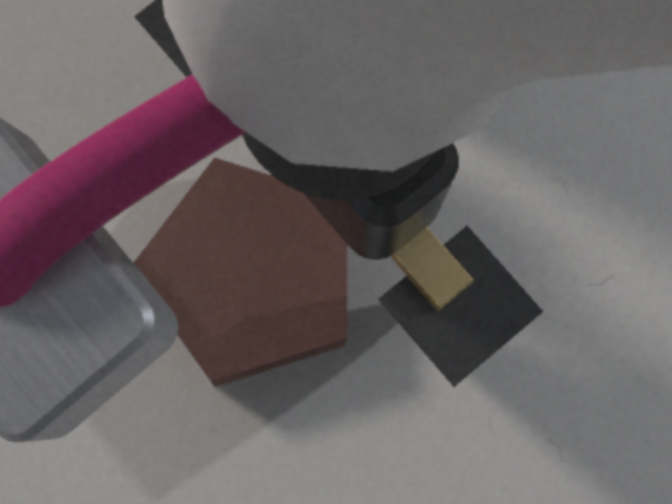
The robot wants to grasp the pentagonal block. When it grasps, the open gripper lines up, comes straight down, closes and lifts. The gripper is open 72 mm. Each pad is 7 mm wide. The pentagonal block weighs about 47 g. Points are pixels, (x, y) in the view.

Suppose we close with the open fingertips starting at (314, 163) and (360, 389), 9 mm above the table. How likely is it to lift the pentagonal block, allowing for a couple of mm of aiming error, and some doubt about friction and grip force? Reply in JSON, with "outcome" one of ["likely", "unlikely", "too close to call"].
{"outcome": "too close to call"}
